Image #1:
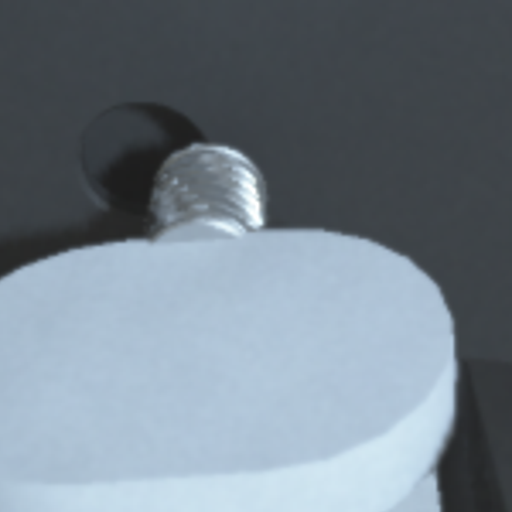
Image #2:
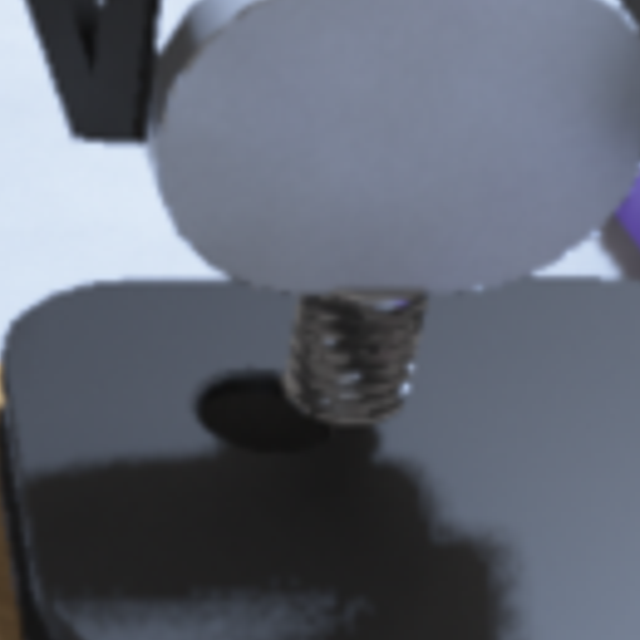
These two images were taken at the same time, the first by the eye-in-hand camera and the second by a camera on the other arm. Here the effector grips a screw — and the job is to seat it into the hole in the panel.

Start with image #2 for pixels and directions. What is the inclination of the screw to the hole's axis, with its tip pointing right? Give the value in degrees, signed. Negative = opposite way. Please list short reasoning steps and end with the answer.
Tip at [343, 394]
30 mm back along its center line: [413, 47]
If it were straight, that would be at [413, 47]
The difference has a component of 0.0 px right
At about 14.45 px/mm, that's 0.0 / 14.45 = 0.0 mm
Its back end leans asin(0.0 / 30) = 0° that way
Answer: 0
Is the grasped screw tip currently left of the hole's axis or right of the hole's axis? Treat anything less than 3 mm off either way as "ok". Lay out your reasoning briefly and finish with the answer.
Tip at [343, 394], hole at [263, 409]
Gap along the axis ≈ 2.7 mm
Pushed straight in, it lands at [337, 421]
Its miss has a component of 74.9 px right
Scale that way ≈ 12.46 px/mm
Offset = 74.9 / 12.46 = 6.0 mm
Answer: right
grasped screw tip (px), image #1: [209, 192]
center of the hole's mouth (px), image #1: [143, 163]
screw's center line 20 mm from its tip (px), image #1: [193, 341]
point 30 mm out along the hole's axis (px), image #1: [96, 395]
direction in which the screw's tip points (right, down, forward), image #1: [0.02, -0.35, 0.94]
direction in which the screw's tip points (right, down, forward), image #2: [-0.04, 0.80, 0.60]
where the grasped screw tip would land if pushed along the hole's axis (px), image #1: [211, 175]
